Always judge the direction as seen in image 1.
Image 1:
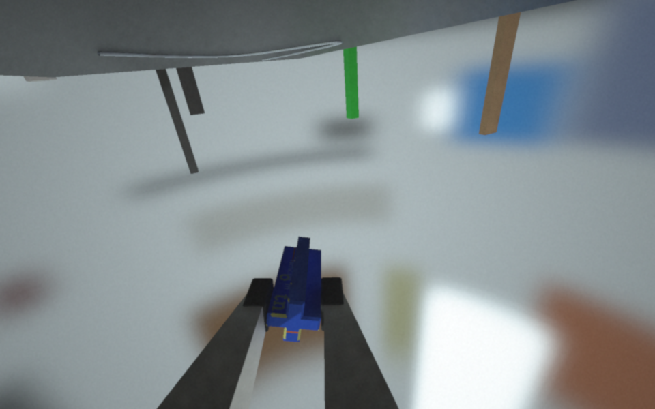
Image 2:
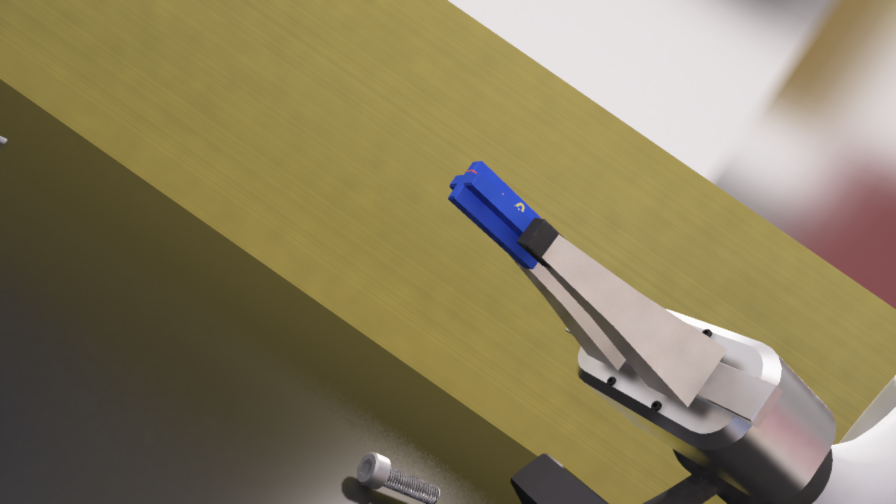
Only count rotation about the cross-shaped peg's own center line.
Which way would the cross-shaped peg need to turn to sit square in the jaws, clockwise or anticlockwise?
anticlockwise
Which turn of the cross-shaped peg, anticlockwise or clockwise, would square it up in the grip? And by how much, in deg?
anticlockwise, 8 degrees
